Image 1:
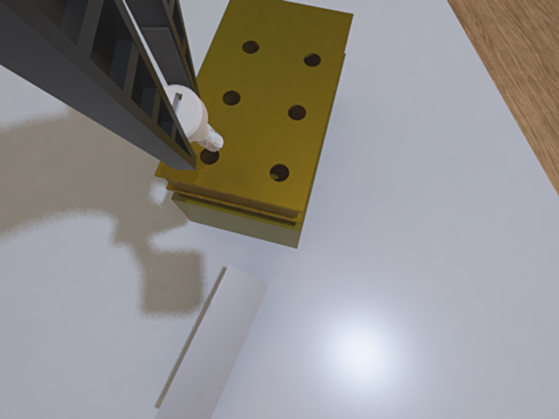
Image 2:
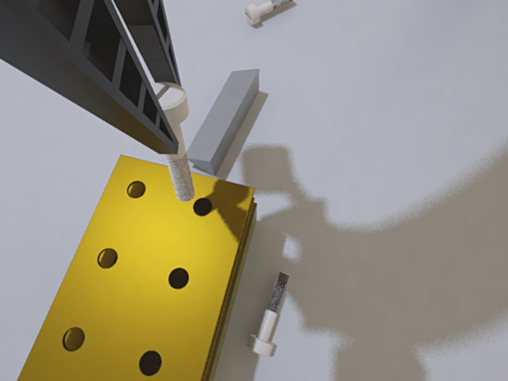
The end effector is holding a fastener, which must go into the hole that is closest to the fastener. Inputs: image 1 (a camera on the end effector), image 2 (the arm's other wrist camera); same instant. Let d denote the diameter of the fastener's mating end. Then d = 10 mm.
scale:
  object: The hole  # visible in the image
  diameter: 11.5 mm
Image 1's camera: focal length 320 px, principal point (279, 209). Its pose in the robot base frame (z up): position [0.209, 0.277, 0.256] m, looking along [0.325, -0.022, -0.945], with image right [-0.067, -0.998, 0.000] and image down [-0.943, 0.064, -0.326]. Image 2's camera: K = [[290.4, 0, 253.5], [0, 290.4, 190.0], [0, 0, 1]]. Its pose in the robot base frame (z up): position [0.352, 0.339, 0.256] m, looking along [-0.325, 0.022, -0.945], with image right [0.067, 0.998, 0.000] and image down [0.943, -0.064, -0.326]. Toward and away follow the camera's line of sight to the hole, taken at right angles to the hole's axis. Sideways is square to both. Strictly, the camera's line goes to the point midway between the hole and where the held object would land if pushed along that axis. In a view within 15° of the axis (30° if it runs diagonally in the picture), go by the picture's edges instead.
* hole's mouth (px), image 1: (209, 156)
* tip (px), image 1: (214, 142)
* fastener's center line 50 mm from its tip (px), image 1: (184, 119)
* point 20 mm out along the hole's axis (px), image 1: (201, 137)
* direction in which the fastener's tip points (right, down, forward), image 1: [0.02, -0.04, 1.00]
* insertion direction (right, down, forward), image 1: [0.00, 0.33, 0.95]
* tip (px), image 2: (186, 195)
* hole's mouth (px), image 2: (202, 206)
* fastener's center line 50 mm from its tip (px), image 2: (166, 117)
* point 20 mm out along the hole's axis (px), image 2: (196, 196)
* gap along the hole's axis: 17.7 mm
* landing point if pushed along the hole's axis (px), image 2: (192, 204)
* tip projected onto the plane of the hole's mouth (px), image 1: (219, 158)
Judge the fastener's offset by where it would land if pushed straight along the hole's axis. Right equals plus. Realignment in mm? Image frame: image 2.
6.1 mm
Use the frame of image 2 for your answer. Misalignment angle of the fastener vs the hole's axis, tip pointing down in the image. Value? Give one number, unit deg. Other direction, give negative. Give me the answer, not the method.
21.2
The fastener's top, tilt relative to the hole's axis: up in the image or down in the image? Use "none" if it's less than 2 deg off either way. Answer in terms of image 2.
up
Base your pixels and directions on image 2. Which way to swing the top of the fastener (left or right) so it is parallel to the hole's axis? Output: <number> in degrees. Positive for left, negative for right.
1.2
